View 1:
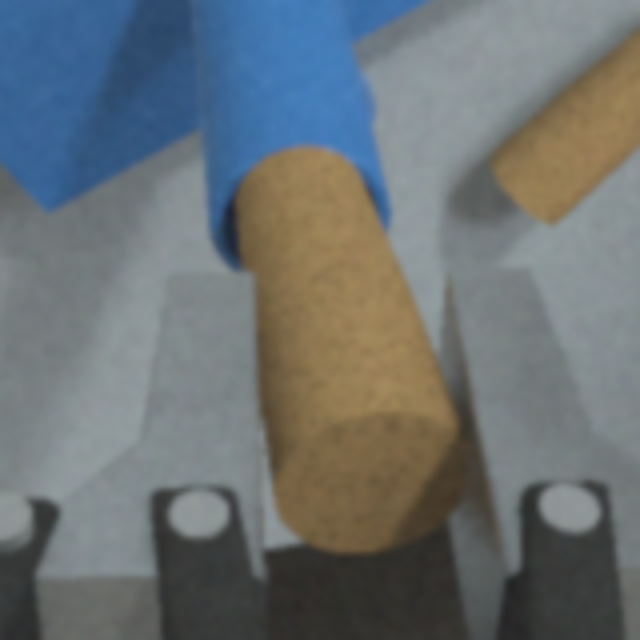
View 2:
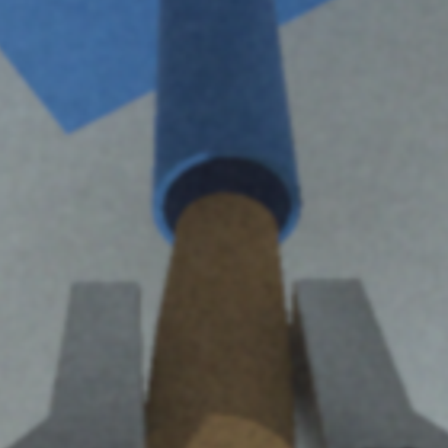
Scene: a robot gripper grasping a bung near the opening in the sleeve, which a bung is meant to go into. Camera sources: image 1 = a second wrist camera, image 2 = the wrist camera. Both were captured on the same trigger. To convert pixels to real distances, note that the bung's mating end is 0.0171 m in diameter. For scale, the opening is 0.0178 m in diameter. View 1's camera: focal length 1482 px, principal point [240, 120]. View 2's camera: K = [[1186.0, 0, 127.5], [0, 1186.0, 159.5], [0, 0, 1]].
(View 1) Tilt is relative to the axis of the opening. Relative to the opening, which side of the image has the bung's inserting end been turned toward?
Left
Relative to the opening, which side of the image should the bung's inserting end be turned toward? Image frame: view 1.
Right
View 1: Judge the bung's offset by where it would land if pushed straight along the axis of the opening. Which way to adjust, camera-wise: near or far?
Far.
